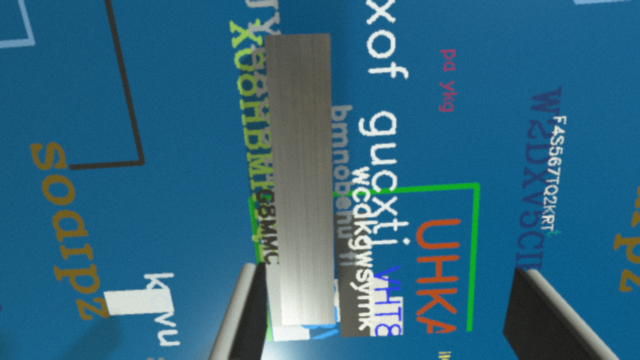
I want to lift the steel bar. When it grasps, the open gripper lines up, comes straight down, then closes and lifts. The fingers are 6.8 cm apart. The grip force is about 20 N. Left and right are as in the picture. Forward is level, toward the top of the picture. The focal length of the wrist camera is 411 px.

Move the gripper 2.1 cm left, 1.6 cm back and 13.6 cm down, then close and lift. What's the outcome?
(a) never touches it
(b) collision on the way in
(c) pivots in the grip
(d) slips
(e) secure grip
e

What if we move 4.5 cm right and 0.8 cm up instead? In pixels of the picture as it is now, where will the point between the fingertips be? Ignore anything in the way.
(561, 317)

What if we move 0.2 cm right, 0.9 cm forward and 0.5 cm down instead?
(392, 260)

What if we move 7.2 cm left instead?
(135, 296)

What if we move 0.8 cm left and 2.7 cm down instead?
(352, 251)

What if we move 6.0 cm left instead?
(174, 296)

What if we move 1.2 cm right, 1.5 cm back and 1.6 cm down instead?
(413, 308)
